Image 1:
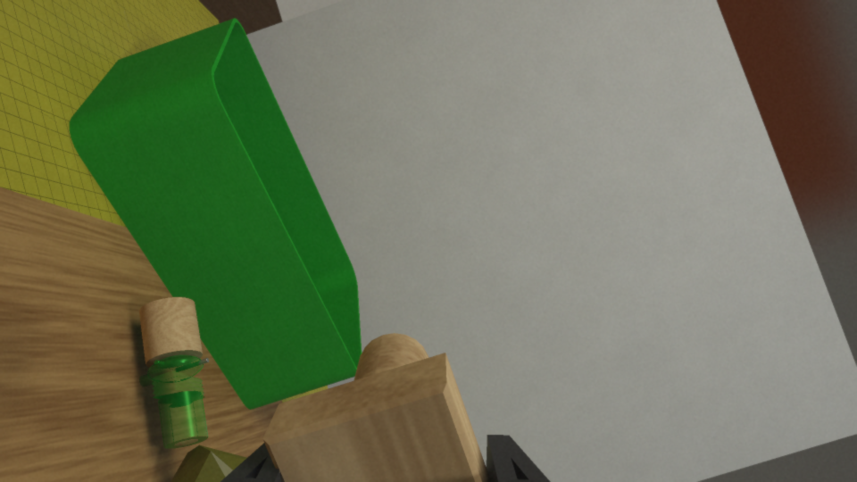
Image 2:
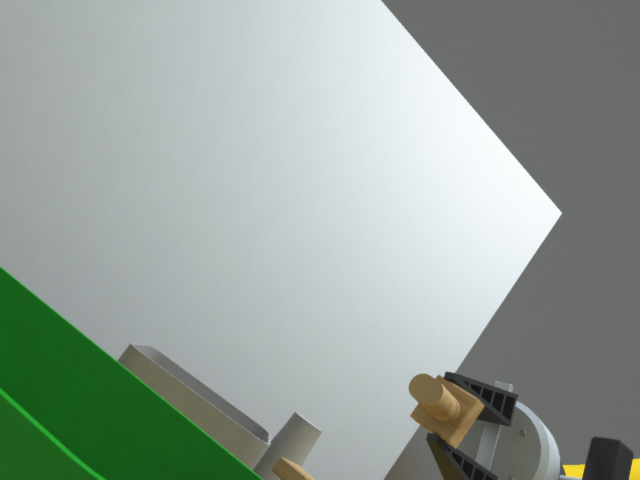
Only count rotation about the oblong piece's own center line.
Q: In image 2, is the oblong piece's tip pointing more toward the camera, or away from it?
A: Toward

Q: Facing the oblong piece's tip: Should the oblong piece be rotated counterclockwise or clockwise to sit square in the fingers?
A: Counterclockwise
